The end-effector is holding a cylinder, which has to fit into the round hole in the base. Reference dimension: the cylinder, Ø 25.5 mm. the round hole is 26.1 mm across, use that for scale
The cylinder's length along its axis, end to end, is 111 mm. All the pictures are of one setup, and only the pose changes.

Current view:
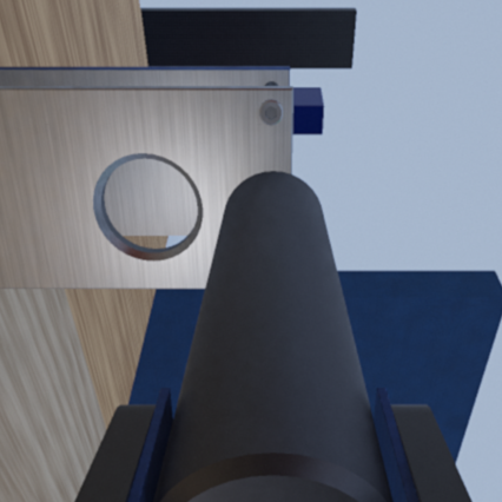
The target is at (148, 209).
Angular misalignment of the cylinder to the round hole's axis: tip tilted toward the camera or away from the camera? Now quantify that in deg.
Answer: 0°
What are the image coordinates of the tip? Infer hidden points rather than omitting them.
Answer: (273, 220)
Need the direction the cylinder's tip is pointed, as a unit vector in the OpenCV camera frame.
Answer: [0.00, -0.48, 0.88]

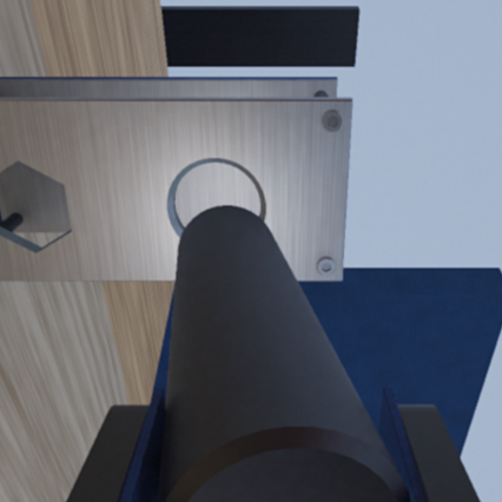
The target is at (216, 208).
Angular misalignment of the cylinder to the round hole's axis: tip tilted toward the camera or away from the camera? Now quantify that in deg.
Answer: 7° away
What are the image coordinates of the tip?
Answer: (227, 253)
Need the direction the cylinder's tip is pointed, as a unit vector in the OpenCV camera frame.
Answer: [-0.12, -0.39, 0.91]

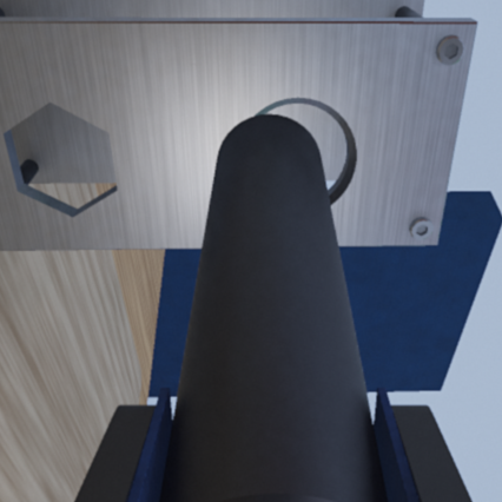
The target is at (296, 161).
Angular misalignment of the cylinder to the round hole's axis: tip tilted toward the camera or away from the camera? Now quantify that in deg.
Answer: 1° toward
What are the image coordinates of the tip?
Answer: (269, 165)
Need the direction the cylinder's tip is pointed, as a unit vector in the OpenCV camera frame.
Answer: [-0.01, -0.61, 0.79]

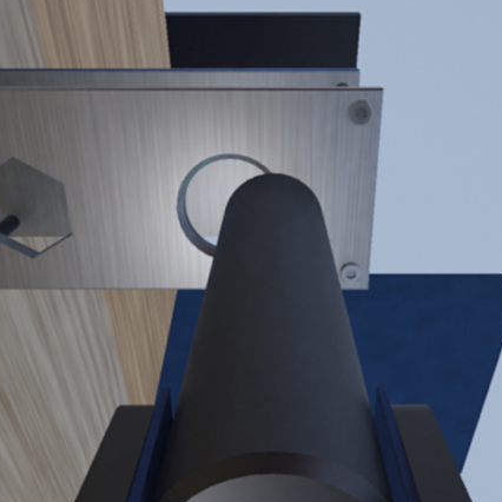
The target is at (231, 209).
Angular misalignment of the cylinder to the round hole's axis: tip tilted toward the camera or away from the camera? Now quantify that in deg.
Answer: 0°
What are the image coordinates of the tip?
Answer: (273, 222)
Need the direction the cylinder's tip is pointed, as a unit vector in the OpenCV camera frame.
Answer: [0.00, -0.48, 0.88]

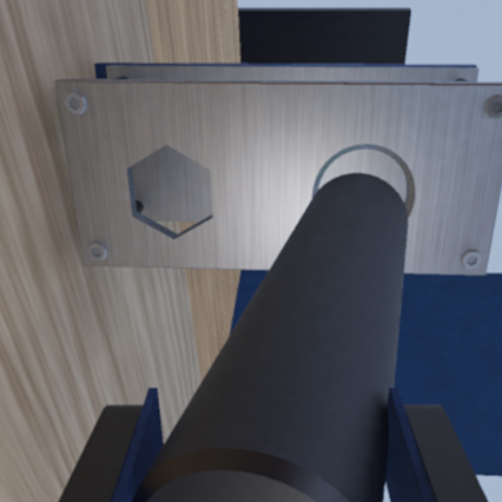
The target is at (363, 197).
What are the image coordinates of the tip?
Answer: (356, 222)
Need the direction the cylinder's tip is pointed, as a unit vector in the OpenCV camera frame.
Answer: [0.21, -0.47, 0.86]

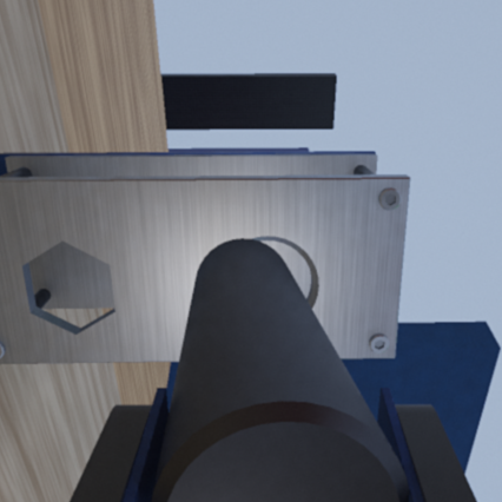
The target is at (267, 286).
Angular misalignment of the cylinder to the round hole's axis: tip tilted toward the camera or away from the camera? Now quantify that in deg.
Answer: 6° away
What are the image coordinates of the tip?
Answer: (243, 285)
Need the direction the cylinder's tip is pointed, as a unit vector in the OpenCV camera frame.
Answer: [-0.08, -0.30, 0.95]

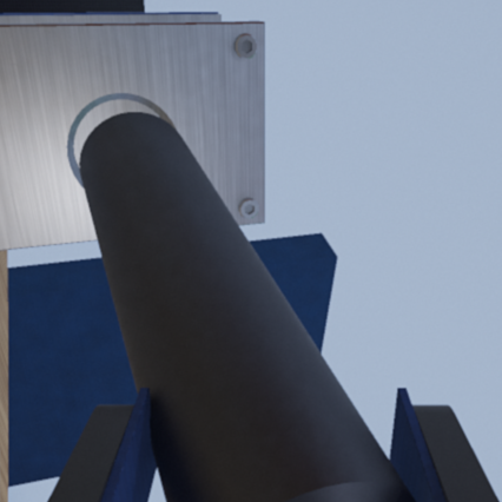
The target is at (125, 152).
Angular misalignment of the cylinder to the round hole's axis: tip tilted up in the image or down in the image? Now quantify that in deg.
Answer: 8° up
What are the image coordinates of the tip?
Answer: (135, 165)
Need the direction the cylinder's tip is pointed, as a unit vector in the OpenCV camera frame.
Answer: [-0.33, -0.60, 0.73]
